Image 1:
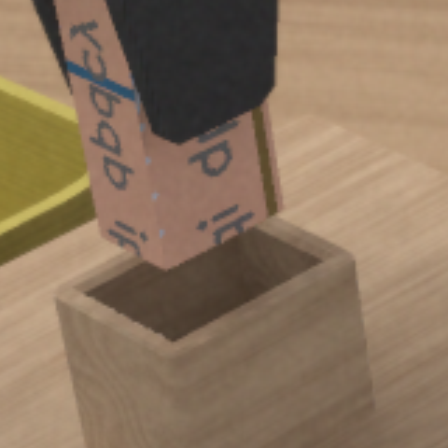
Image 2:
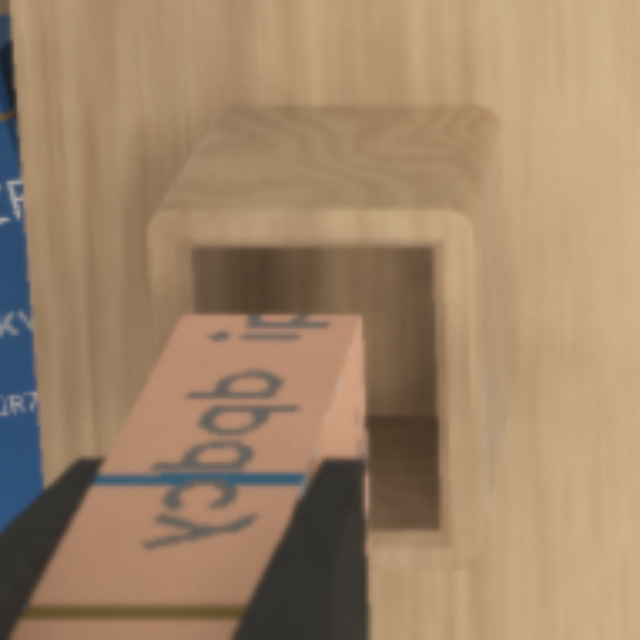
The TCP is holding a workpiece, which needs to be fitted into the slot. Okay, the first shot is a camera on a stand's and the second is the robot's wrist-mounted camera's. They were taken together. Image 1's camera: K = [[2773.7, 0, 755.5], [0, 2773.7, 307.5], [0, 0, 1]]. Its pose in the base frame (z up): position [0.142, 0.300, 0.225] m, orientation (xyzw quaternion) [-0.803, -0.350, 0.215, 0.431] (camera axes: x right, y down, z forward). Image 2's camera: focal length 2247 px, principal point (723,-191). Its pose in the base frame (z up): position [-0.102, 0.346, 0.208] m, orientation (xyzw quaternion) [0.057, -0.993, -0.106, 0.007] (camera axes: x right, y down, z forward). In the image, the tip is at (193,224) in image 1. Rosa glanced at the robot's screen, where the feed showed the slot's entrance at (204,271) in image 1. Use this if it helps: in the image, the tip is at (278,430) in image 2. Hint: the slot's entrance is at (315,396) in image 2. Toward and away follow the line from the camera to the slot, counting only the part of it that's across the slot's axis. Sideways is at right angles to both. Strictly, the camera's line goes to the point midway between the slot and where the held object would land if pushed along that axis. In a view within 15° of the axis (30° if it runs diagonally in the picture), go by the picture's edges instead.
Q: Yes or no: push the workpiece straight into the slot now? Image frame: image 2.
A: Yes. It's lined up and straight, so push it straight in.
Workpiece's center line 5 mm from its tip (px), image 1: (185,181)
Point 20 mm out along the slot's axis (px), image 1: (174,101)
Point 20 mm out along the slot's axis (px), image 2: (251,565)
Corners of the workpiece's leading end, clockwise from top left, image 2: (183,314), (362,314), (370,544), (195,544)
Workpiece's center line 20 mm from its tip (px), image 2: (205,616)
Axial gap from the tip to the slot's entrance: 7 mm
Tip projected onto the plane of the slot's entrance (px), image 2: (298,381)
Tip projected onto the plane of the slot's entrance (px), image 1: (202,279)
